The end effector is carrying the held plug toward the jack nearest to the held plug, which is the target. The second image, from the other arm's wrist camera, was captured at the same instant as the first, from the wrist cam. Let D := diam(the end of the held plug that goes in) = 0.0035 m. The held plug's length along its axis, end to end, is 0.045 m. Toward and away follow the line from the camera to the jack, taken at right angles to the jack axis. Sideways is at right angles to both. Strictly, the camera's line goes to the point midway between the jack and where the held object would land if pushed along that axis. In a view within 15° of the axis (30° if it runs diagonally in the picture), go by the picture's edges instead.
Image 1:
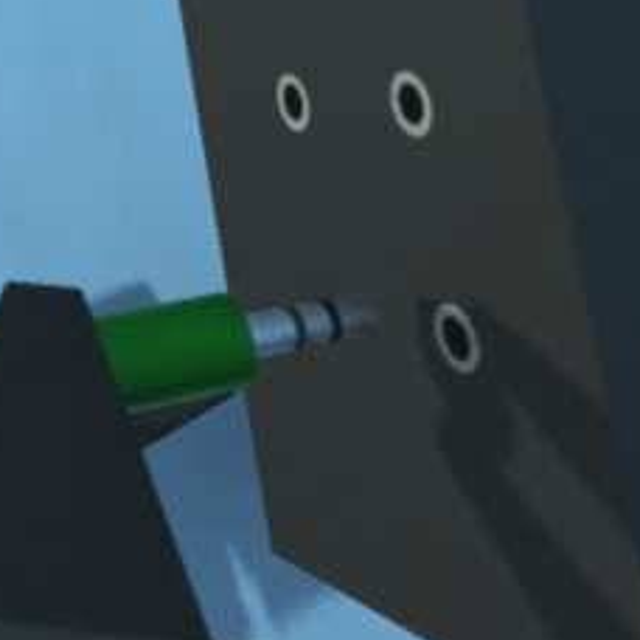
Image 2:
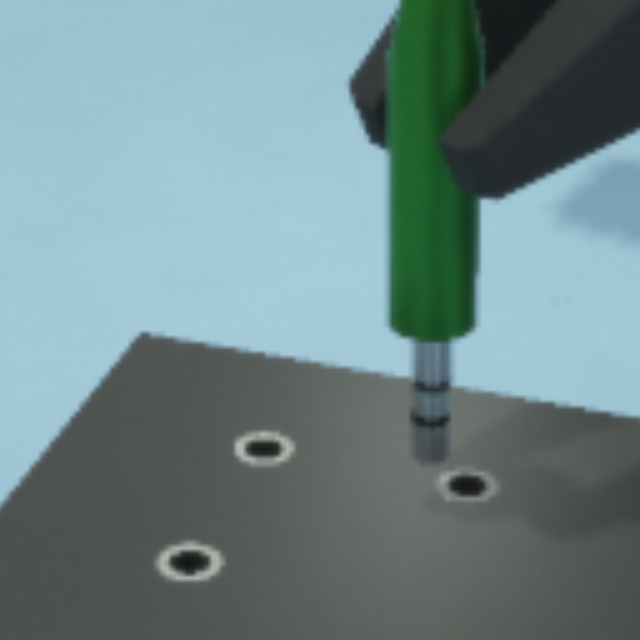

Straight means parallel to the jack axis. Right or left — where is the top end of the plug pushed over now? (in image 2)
It is pushed over to the left.

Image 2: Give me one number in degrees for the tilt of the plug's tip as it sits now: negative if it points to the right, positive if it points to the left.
-2°

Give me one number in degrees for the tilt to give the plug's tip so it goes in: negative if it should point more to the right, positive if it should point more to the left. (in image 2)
+2°

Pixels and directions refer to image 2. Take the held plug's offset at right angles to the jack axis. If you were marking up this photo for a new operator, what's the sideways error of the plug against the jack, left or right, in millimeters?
Left, 3 mm

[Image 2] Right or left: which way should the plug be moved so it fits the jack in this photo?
right

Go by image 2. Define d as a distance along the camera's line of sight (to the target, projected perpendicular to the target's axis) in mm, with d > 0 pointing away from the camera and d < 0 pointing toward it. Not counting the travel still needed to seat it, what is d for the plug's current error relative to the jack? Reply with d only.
-4
